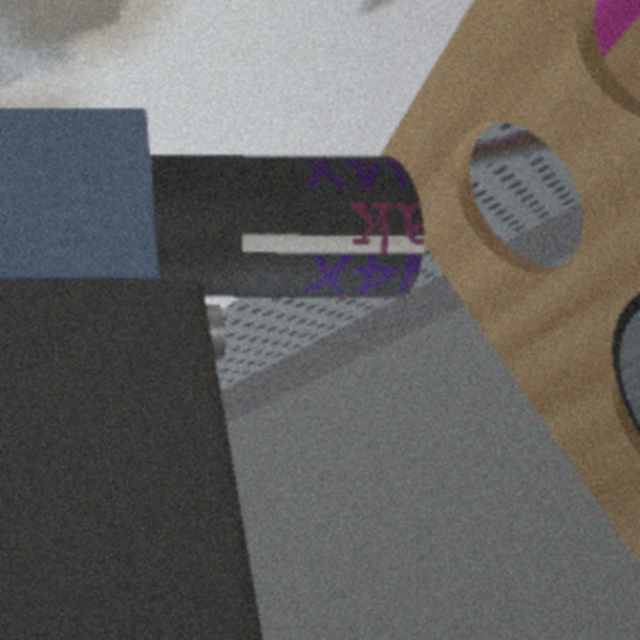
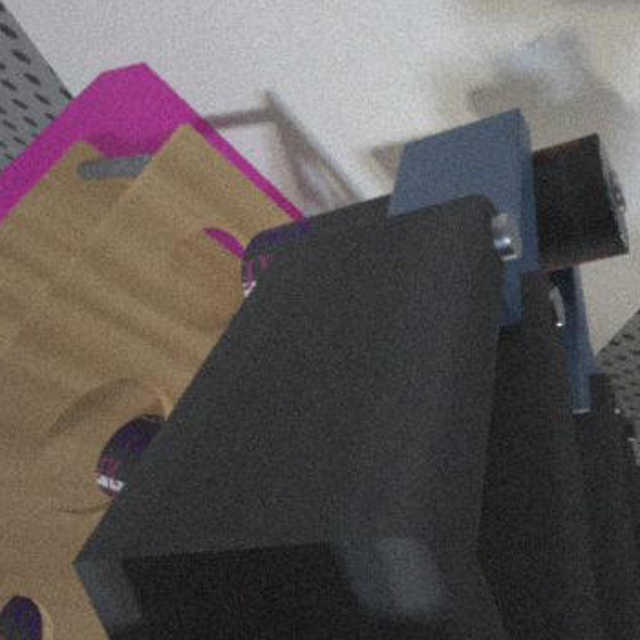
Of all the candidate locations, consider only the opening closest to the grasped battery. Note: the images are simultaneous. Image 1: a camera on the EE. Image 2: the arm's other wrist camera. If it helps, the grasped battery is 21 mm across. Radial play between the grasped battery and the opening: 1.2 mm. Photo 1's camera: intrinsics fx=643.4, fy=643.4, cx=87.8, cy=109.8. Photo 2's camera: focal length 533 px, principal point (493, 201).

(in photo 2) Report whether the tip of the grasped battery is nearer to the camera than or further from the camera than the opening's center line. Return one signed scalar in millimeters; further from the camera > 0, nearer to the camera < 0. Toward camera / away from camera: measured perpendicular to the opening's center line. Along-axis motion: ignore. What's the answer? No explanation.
-0.4
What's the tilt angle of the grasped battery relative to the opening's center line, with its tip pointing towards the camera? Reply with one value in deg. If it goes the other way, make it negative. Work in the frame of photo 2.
6.9
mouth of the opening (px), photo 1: (511, 196)
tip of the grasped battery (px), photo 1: (390, 225)
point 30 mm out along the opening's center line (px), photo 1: (336, 241)
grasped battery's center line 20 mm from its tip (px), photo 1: (257, 224)
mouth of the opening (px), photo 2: (215, 279)
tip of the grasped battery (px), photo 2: (279, 278)
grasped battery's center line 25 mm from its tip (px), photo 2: (383, 251)
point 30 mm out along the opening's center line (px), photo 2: (314, 284)
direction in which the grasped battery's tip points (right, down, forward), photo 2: [-0.92, 0.25, 0.29]
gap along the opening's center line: 20.4 mm
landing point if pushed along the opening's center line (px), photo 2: (214, 275)
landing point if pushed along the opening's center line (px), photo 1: (506, 195)
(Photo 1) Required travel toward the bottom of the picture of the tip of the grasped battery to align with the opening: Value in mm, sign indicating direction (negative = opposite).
0.2
